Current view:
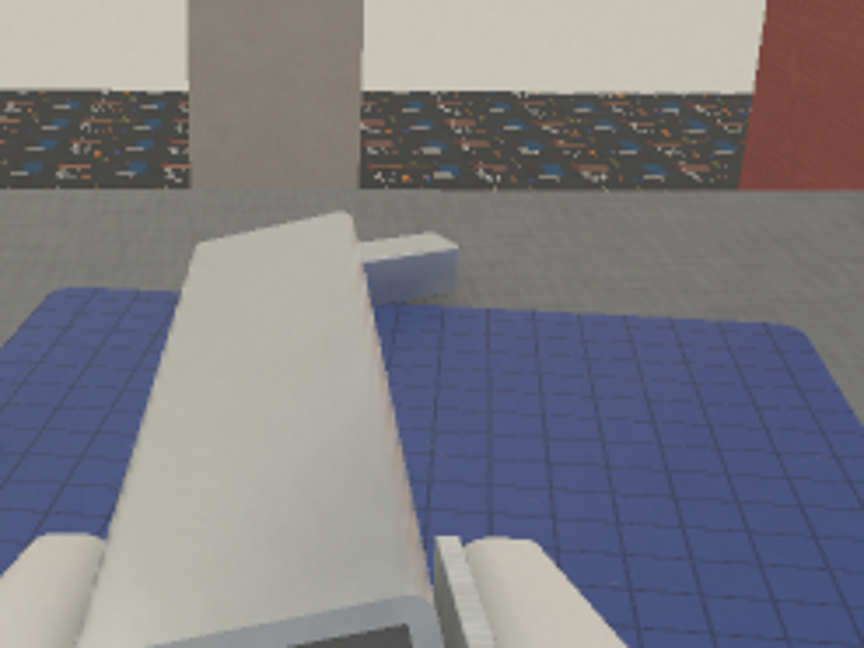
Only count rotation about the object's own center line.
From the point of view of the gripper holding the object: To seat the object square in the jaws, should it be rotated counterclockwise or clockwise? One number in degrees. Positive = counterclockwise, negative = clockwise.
-13

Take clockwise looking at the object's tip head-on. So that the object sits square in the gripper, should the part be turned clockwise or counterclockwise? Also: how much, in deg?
Counterclockwise, 13 degrees

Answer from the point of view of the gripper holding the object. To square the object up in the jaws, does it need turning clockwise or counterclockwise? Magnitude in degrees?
Clockwise, 13 degrees

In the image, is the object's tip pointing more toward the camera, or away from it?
Away
